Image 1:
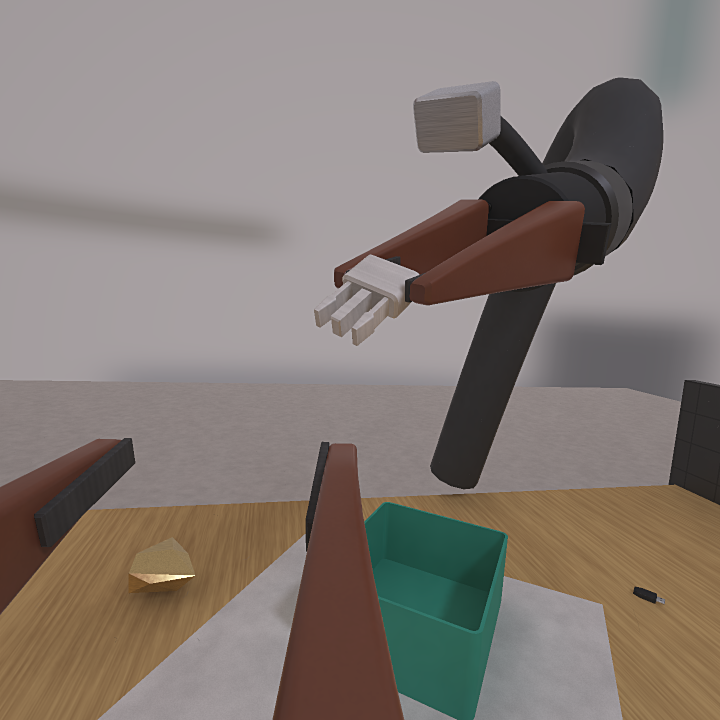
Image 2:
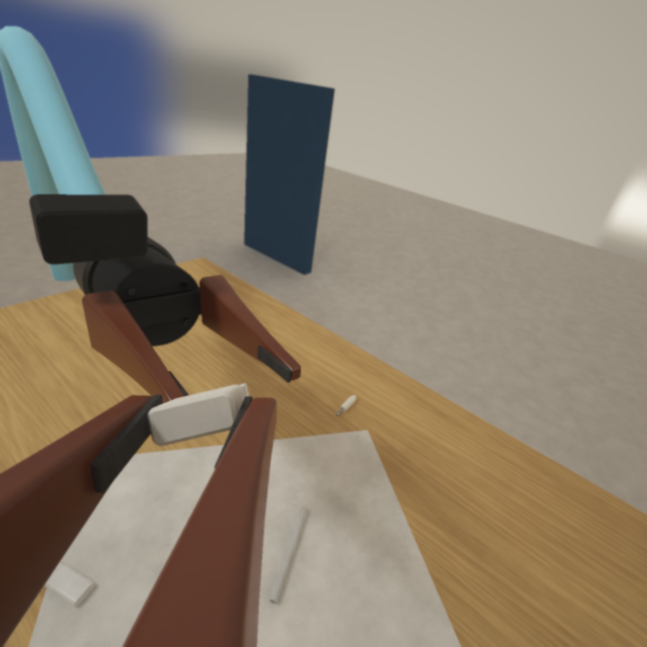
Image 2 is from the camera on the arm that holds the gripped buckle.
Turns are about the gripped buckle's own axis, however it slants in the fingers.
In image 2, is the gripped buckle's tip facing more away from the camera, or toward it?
away
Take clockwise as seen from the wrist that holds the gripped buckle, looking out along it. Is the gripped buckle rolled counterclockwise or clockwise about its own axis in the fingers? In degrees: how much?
counterclockwise, 14 degrees
